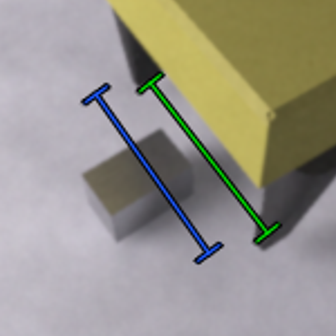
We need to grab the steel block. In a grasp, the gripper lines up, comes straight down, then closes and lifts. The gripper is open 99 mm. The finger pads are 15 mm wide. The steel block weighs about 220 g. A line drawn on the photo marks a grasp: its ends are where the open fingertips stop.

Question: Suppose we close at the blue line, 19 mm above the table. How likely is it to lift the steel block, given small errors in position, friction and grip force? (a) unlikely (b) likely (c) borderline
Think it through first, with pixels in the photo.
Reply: Open fingertips: [96, 94] and [208, 252]
Way in: clear.
The fingers overlap it by 7 mm from their tips.
Width at the pads: 25 mm
Once gripped, the pads press on it head-on.
Weight: about 220 g
Center of mass: [139, 184], 6 mm horizontally from the middle of where it's gripped
The pads can hold that.
Answer: b
